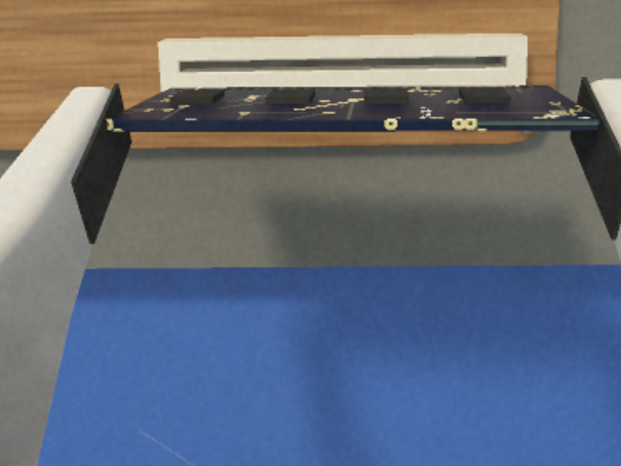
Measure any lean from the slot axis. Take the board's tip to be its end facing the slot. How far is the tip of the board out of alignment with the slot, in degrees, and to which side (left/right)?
3 degrees, right
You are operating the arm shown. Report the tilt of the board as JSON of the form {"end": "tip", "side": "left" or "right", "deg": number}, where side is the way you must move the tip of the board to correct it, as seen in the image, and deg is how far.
{"end": "tip", "side": "left", "deg": 3}
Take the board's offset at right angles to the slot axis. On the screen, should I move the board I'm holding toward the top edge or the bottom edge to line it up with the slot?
top
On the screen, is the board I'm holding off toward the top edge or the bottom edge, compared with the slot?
bottom
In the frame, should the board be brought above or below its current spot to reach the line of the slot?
Above
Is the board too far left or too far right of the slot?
right
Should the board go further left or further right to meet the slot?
left
